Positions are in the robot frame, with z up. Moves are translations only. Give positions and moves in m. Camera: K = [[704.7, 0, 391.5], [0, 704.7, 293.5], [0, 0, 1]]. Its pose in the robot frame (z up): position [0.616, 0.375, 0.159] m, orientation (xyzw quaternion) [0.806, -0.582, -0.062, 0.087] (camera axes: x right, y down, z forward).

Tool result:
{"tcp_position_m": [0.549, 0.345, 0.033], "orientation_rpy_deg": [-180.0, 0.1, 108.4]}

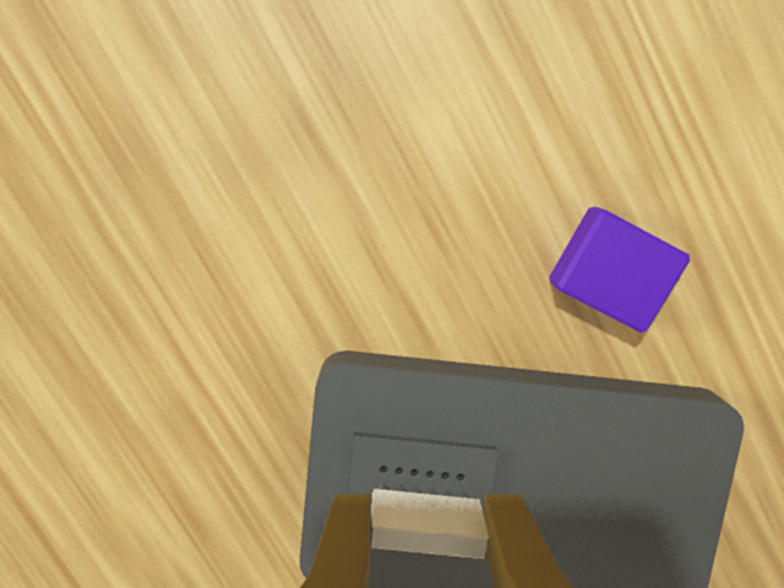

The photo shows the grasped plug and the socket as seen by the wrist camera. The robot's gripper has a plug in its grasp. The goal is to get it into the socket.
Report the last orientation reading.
[-180.0, 0.1, 108.4]

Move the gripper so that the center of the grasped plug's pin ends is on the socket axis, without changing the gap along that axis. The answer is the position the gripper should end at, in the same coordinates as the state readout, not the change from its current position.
[0.549, 0.345, 0.033]
